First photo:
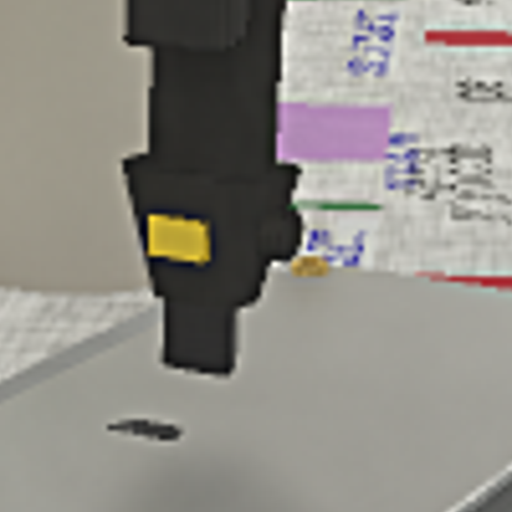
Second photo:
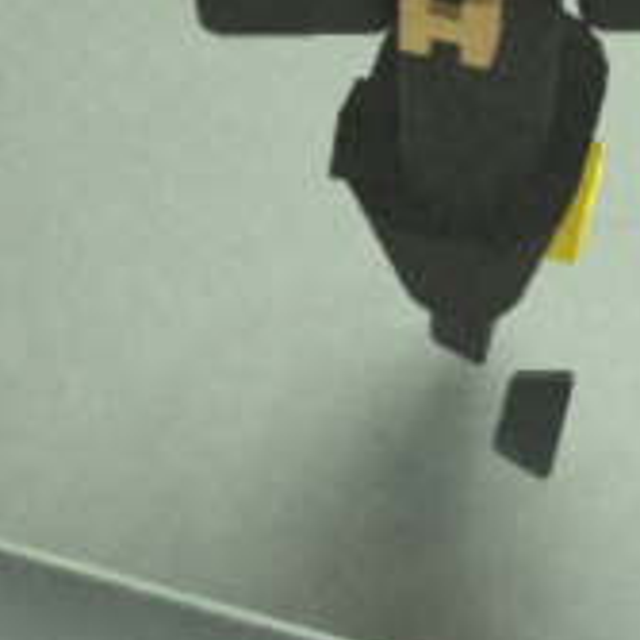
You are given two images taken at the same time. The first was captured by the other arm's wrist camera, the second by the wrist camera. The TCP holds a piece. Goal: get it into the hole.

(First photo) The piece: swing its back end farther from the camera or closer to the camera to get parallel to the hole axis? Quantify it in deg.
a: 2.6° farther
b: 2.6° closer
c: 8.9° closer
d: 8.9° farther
b
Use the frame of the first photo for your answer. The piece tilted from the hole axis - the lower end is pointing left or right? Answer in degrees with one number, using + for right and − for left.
-1.6
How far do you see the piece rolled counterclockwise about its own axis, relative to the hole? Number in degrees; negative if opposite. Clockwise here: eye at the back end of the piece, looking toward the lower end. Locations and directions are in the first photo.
-0.4
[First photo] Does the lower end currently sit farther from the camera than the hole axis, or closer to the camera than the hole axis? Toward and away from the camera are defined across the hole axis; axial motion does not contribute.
Farther
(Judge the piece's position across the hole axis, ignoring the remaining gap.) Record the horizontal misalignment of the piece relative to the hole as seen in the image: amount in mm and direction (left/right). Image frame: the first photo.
5.5 mm right
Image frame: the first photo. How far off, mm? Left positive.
-5.5 mm
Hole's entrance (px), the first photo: (148, 429)
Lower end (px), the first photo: (203, 367)
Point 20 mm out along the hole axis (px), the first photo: (149, 237)
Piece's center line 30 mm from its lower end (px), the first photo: (214, 69)
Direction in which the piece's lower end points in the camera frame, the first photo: [-0.01, 0.92, 0.38]
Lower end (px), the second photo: (469, 310)
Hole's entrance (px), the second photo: (532, 417)
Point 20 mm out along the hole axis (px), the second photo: (567, 249)
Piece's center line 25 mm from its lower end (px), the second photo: (480, 62)
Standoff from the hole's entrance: 5.6 mm
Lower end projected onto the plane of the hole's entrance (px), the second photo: (463, 353)
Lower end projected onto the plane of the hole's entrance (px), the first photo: (202, 419)
